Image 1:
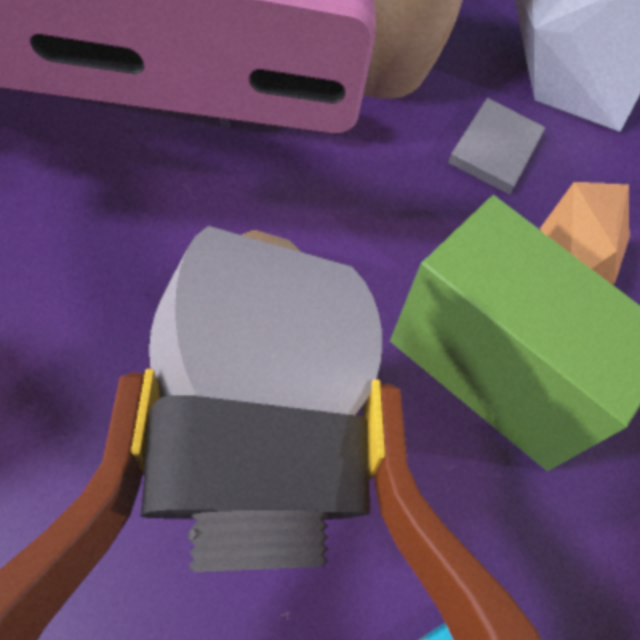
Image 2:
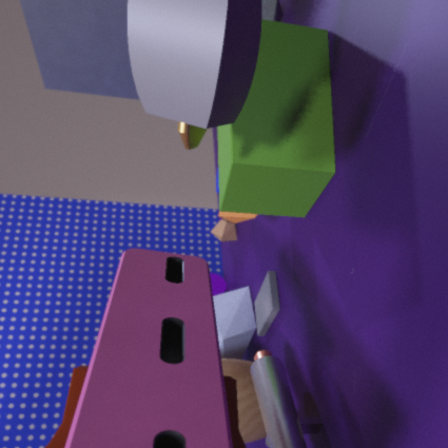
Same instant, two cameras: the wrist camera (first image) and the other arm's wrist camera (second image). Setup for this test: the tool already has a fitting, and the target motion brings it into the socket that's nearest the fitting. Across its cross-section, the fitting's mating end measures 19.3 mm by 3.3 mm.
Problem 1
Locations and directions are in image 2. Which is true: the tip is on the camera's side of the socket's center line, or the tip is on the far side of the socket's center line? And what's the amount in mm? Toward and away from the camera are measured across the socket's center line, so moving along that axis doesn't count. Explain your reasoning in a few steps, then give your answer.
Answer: Image 2: tip at (191, 147), socket at (174, 269)
Image 1: tip at (271, 236), socket at (297, 86)
Let g be the gap along the axis, d the offset away from image 2's camera, and s the offset to the right in image 2
s ≈ 1.7 mm
In image 2 it looks 35.6 mm out along the axis: 0.91 g + 0.42 d = 35.6
In image 1 it looks -5.0 mm across the axis (right is positive): 1.0 d - 0.08 s = -5.0
Solving: g = 41.4 mm, d = -4.9 mm
So: 4.9 mm to the camera's side
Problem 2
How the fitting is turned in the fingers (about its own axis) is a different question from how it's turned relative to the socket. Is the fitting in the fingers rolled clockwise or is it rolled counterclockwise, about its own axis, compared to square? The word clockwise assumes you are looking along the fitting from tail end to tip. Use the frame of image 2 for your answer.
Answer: clockwise
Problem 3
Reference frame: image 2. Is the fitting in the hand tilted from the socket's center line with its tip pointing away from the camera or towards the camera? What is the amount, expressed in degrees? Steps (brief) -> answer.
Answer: If it were straight, the fitting would be seen about 81° from end-on
It's seen about 81° from end-on
Its tail end leans 81 - 81 = 0°
So: 0°
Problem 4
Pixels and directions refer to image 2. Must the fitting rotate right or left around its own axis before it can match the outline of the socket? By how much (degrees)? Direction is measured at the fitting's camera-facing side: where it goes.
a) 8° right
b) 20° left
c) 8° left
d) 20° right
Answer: d
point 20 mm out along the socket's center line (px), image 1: (296, 154)
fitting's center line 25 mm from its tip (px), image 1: (267, 343)
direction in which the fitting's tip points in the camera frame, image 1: [-0.04, -0.95, 0.31]
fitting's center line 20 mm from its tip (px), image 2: (200, 60)
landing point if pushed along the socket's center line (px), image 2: (178, 275)
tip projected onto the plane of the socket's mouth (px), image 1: (276, 89)
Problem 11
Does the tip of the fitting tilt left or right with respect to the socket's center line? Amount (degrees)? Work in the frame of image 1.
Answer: 0°
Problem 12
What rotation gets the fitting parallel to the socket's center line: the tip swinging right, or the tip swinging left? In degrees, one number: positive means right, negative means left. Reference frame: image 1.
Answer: 0
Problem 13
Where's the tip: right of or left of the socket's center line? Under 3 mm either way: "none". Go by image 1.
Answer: left
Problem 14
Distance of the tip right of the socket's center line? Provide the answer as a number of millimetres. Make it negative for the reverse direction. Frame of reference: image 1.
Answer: -5.0
